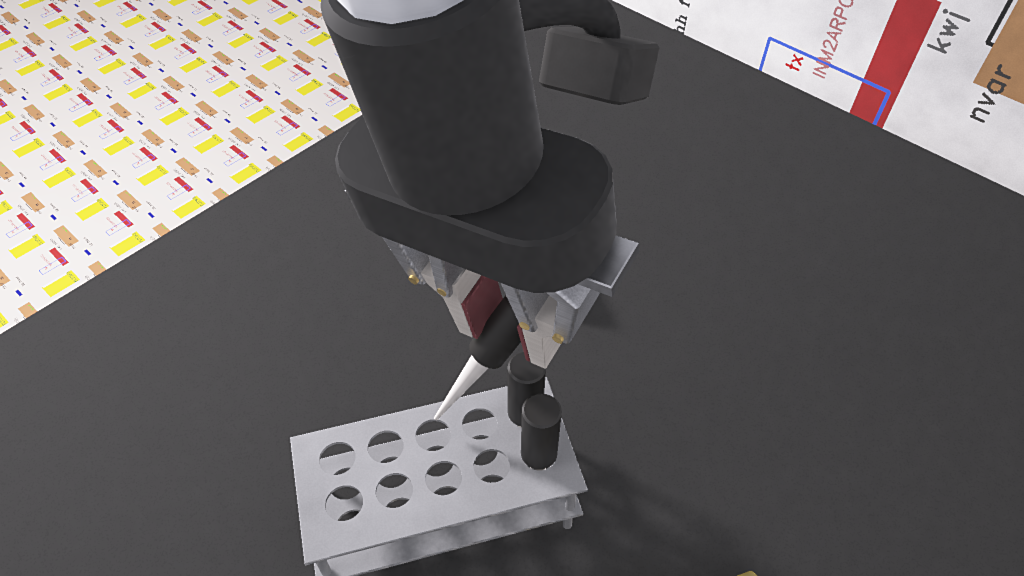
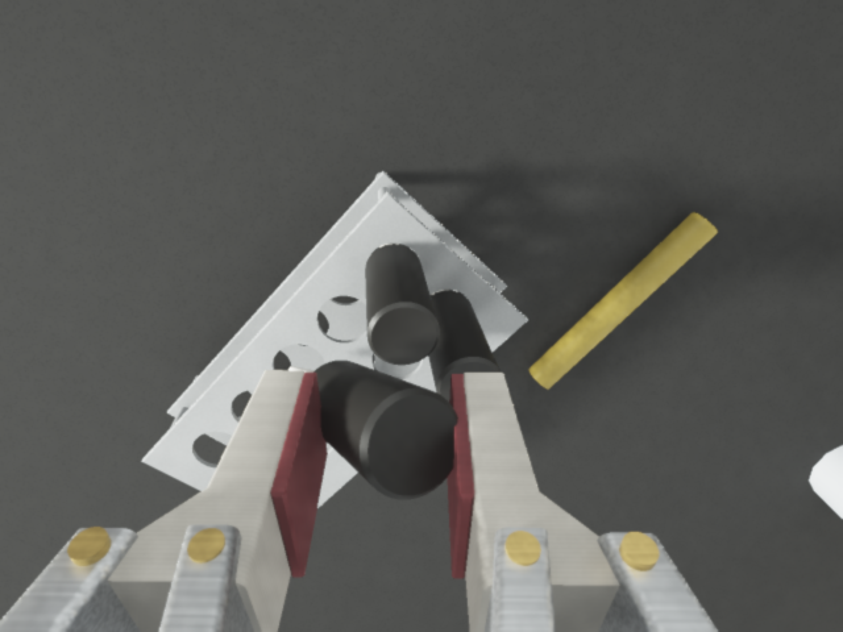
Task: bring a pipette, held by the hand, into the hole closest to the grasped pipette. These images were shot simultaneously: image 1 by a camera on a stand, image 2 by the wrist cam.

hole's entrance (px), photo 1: x=433, y=434
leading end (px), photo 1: x=435, y=418
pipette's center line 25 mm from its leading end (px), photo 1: x=458, y=389
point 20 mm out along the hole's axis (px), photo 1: x=430, y=415
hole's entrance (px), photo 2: x=298, y=366
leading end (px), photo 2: x=292, y=369
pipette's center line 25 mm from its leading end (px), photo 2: x=310, y=380
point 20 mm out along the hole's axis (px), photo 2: x=292, y=401
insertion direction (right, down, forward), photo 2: [-0.11, -0.47, 0.88]
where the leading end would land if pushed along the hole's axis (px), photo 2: x=295, y=355
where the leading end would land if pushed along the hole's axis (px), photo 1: x=437, y=427
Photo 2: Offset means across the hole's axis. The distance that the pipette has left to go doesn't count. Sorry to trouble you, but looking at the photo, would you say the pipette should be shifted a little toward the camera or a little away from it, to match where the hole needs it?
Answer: away
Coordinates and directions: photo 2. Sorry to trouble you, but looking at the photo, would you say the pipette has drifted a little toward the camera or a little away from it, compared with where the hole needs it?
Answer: toward
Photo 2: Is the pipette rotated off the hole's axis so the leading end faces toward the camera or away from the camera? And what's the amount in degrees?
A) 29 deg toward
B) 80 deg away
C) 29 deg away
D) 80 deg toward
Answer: C
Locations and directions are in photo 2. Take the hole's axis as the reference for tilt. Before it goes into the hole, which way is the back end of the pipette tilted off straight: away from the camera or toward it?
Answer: The back end is tilted 29° toward the camera.
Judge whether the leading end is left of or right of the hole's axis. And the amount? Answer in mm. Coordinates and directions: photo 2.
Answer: left, 1.9 mm
